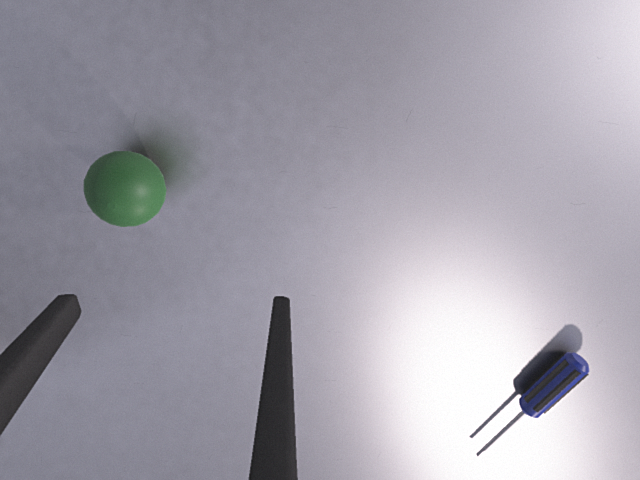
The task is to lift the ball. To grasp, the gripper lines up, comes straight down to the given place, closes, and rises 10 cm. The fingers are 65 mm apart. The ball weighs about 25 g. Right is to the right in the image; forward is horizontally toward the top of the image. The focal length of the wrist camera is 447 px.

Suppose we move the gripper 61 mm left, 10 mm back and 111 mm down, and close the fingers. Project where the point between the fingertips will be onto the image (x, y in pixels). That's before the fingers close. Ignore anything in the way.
[123, 193]

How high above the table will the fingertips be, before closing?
26 mm

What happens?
It's held firmly, and lifts cleanly.

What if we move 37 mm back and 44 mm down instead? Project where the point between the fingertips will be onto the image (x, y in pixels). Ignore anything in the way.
[215, 307]

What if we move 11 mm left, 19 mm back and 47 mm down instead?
[187, 272]

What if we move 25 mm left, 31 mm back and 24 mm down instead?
[145, 326]

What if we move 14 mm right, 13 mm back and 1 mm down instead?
[224, 329]
